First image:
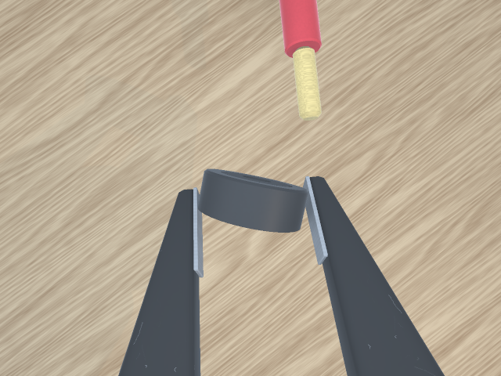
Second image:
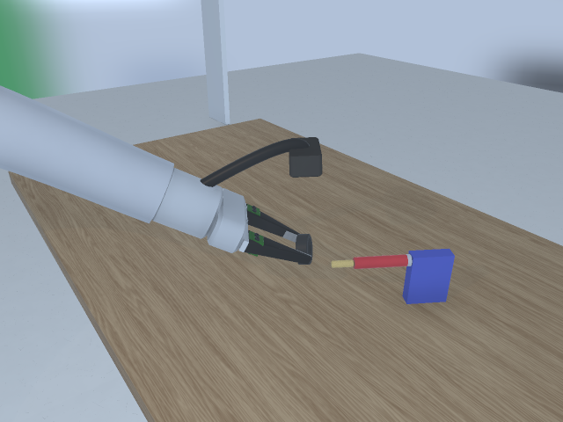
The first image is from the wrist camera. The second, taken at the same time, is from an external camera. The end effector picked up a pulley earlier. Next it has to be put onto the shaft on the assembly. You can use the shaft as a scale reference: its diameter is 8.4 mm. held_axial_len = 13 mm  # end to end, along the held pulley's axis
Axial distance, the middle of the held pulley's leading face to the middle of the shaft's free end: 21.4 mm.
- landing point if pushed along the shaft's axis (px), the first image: [250, 118]
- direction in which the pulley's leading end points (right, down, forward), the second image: [0.97, -0.04, -0.25]
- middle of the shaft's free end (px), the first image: [310, 118]
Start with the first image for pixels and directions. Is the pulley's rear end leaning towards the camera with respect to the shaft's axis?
no
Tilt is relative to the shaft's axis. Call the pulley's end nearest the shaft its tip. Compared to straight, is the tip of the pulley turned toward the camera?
Yes
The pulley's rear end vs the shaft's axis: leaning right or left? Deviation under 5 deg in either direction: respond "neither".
left
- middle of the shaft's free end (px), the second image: [331, 264]
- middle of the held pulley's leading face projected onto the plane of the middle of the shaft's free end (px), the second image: [327, 248]
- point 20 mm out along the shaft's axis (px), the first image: [316, 170]
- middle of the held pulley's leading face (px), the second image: [309, 249]
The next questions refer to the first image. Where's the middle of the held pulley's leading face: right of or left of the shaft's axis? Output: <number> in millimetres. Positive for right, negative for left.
-22
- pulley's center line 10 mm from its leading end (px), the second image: [301, 249]
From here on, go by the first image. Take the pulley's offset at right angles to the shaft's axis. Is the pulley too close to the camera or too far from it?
Too close
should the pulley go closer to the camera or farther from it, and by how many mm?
farther from the camera, 12 mm
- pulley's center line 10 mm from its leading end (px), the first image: [251, 206]
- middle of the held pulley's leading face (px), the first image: [256, 178]
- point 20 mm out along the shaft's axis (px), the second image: [313, 265]
